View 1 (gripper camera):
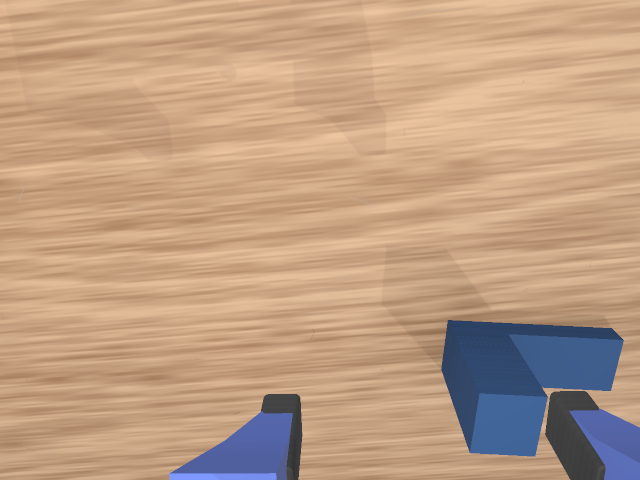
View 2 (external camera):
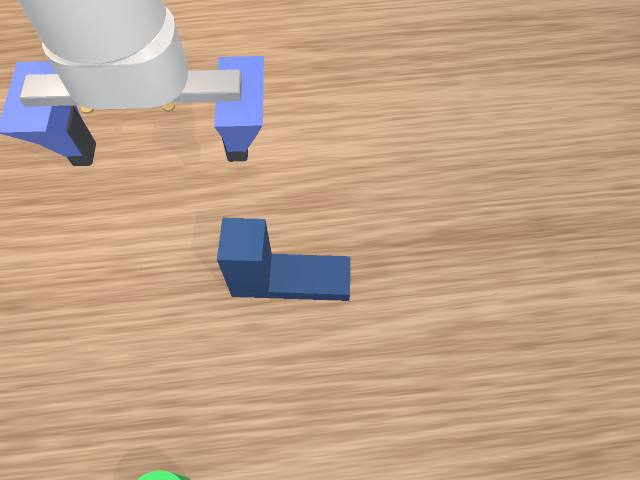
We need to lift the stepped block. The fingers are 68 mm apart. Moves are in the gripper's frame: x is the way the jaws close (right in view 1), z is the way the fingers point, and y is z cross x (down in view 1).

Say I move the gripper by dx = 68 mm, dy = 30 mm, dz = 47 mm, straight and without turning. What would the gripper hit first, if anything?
The stepped block
